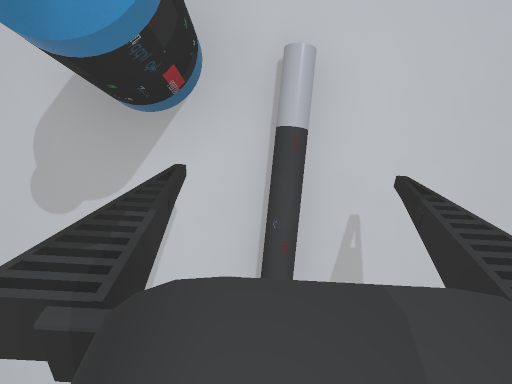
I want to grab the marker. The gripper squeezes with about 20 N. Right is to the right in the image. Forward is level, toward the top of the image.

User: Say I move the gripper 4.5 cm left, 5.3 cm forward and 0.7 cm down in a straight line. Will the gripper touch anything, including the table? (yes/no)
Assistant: yes
